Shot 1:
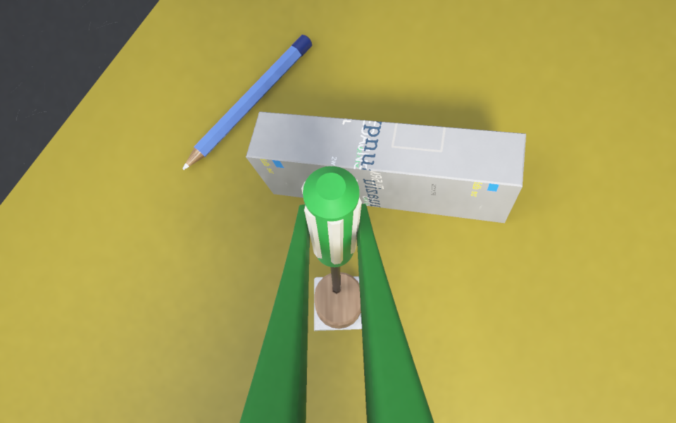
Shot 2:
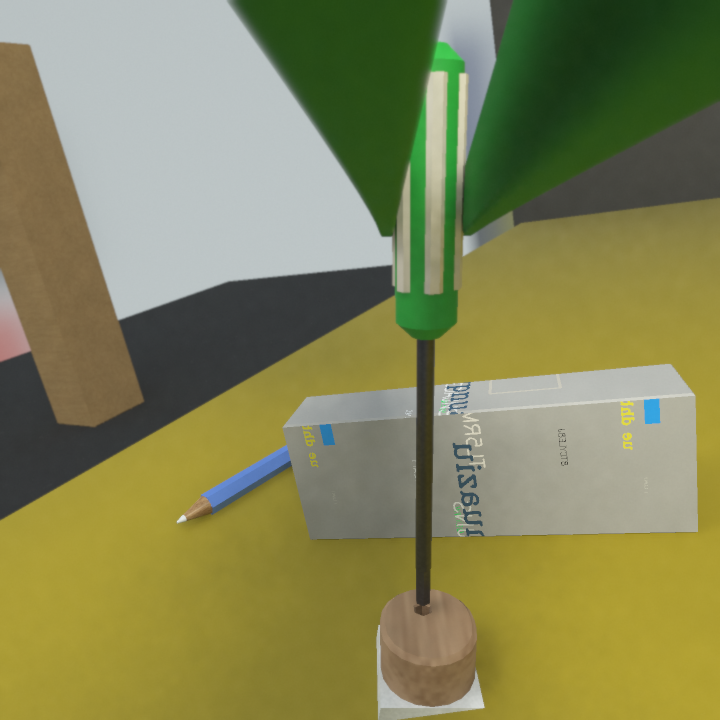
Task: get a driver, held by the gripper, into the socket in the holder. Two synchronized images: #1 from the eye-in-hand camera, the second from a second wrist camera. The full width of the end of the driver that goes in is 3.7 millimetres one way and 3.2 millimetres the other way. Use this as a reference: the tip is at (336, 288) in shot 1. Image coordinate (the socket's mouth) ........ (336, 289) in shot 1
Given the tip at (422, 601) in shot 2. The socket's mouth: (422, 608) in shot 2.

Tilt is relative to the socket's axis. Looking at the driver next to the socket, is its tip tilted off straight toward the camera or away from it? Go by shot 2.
Its tip is tilted off away from the camera.

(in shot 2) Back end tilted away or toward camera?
toward
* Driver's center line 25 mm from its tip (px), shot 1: (336, 277)
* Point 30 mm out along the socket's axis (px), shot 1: (336, 273)
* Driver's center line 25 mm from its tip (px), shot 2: (423, 511)
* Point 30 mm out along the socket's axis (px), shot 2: (424, 498)
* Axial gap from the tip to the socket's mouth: 2 mm
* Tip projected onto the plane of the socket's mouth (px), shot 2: (422, 608)
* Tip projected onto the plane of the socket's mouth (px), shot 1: (336, 289)

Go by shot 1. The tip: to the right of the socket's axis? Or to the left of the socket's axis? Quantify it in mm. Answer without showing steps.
0 mm
